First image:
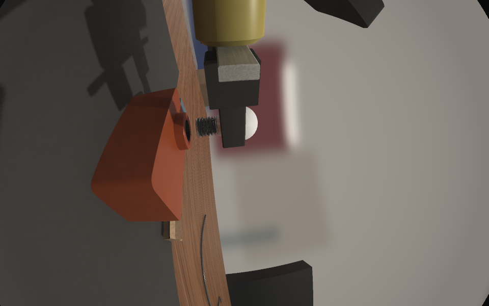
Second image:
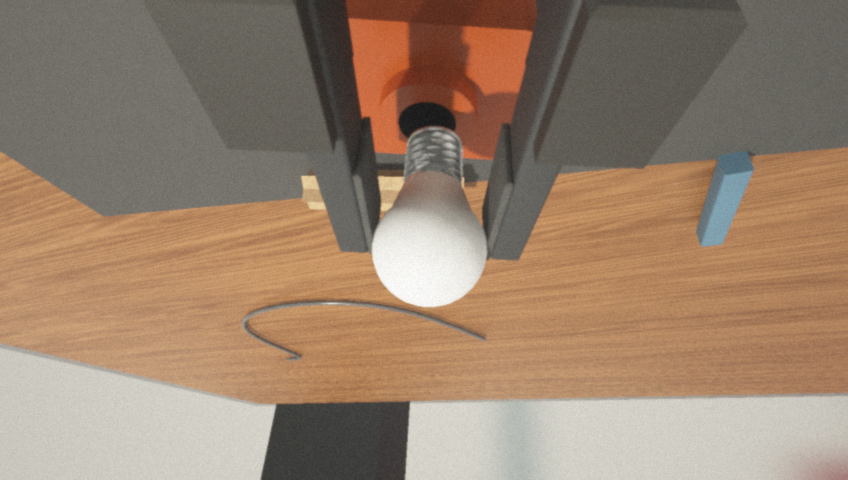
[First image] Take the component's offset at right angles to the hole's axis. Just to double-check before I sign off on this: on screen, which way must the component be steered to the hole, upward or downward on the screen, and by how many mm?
Downward, 1.4 mm
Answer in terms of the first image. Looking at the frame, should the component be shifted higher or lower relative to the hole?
Lower
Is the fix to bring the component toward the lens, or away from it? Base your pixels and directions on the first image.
Toward the lens, 2.3 mm.
